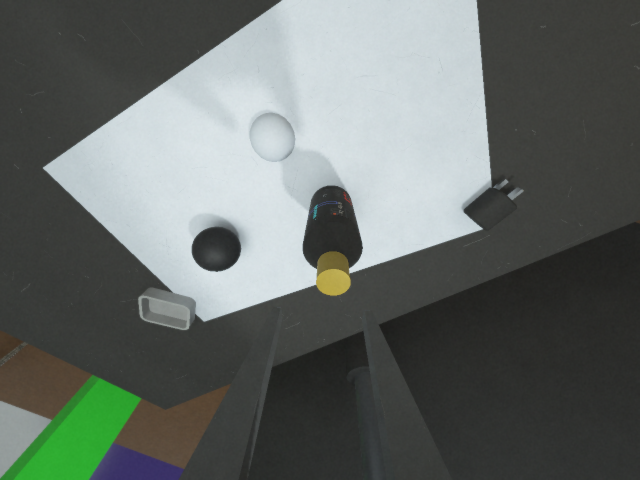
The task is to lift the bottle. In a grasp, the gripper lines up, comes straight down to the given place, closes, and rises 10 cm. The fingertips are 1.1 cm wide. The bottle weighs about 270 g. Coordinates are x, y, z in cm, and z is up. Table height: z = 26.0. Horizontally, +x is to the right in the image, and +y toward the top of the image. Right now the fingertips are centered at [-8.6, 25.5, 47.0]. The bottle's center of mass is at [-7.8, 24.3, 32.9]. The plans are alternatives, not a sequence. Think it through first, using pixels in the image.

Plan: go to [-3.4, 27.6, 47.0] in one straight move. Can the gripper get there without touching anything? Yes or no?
Path of the gripper's tip: [322, 313] to [414, 290]
Height above the table: 21.0 cm to 21.0 cm
Nothing is in the way.
Answer: Yes

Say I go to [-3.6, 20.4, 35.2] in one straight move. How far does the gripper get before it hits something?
Path of the gripper's tip: [322, 313] to [366, 265]
Height above the table: 21.0 cm to 9.2 cm
After 5.2 cm, a finger hits the bottle at [316, 283].
Answer: About 5.2 cm
